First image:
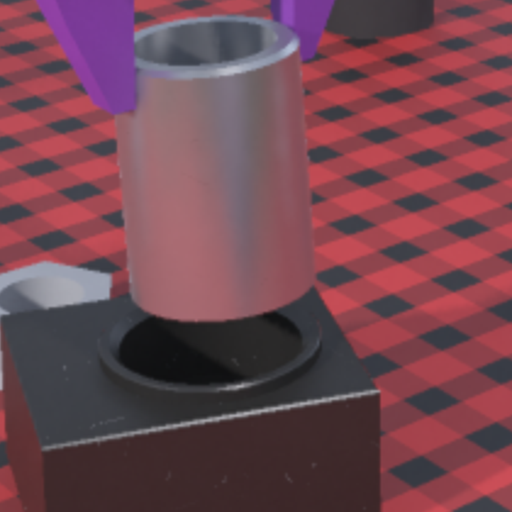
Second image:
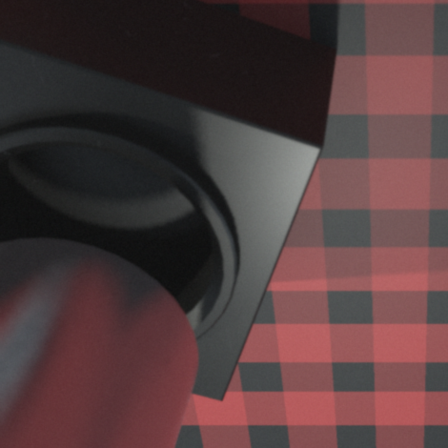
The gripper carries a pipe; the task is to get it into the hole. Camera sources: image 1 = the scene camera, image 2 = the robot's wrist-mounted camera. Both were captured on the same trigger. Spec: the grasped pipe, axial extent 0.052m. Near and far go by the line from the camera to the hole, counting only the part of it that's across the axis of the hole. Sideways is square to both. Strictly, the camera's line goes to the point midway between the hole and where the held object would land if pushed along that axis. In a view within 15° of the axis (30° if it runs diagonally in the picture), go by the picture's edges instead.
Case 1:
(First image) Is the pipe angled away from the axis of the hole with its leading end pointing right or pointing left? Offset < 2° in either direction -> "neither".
Right
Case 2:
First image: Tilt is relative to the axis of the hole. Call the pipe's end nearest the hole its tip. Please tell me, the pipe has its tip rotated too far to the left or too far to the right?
Too far to the right.
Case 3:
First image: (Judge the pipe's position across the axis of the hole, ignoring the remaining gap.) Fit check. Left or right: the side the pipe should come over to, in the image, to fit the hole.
Left
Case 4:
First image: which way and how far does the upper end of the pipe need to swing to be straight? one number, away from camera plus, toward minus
-3°
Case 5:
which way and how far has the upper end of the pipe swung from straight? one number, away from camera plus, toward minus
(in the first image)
+3°
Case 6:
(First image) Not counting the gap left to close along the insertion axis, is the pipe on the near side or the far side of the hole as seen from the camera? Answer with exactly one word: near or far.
near
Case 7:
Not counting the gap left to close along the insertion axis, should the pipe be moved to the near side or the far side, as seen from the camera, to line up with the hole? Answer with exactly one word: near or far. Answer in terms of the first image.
far
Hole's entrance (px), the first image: (210, 335)
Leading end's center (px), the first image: (224, 281)
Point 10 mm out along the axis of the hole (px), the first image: (209, 292)
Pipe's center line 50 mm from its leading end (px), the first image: (205, 51)
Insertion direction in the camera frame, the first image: [-0.02, 0.96, 0.28]
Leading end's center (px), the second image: (68, 346)
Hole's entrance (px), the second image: (88, 257)
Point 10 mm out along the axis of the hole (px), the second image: (68, 299)
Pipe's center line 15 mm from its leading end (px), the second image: (29, 420)
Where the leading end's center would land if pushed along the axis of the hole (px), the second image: (96, 283)
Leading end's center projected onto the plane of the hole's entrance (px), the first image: (225, 344)
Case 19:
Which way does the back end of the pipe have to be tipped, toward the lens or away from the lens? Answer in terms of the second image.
Away from the lens
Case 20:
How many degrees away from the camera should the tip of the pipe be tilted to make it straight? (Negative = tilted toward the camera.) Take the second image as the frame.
-3°
